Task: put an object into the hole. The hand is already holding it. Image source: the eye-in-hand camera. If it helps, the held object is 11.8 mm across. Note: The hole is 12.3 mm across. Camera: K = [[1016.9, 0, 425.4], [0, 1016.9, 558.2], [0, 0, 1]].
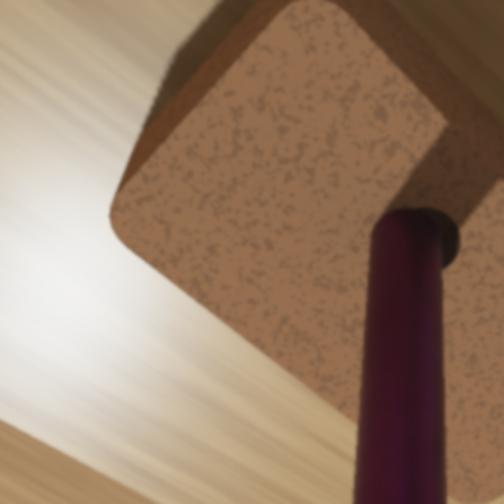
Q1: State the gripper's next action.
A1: Shift the object 2.9 mm right. Then guide it straight in.
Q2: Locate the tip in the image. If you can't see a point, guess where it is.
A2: (406, 241)
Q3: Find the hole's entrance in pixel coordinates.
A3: (423, 241)
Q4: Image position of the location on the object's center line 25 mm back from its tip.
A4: (403, 332)
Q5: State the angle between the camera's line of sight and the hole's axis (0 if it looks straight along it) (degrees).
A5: 31
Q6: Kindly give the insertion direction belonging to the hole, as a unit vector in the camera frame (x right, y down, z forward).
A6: [0.00, -0.75, 0.67]
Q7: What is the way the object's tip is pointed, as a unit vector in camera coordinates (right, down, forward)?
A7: [0.00, -0.75, 0.67]
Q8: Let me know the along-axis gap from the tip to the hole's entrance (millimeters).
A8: 0.1
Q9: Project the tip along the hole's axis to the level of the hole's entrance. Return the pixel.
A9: (406, 240)
